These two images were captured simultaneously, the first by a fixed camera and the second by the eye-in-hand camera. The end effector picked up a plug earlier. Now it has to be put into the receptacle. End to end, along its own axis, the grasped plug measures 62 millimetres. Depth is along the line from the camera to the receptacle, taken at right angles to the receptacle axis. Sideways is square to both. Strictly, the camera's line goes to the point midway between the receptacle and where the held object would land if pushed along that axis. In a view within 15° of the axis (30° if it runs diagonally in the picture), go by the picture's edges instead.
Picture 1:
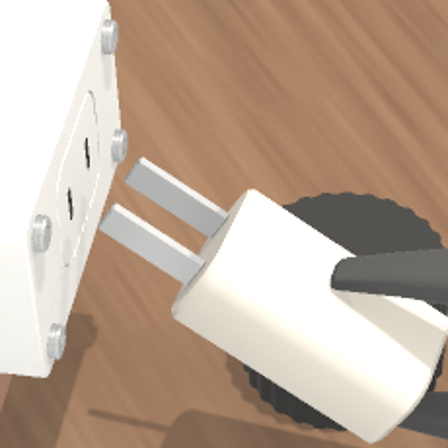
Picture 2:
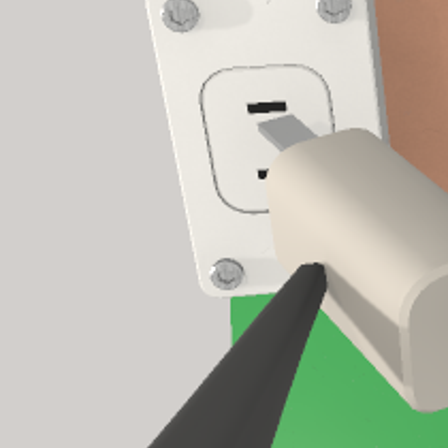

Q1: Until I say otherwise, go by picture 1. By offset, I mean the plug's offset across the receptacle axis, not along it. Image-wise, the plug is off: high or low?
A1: Low
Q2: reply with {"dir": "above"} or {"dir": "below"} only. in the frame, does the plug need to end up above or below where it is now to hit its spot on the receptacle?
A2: {"dir": "above"}
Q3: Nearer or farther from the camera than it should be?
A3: farther
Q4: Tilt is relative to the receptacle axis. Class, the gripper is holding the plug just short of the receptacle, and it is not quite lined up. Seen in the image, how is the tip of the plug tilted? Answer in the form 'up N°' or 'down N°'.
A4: up 27°
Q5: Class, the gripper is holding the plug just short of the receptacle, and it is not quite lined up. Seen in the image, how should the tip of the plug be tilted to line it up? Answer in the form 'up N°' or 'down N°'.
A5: down 27°
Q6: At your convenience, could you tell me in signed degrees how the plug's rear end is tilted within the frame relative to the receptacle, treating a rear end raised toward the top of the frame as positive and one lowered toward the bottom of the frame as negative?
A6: -27°
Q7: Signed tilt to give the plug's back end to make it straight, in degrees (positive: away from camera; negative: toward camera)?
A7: -16°
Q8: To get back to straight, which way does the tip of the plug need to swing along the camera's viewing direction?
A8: Away from the camera
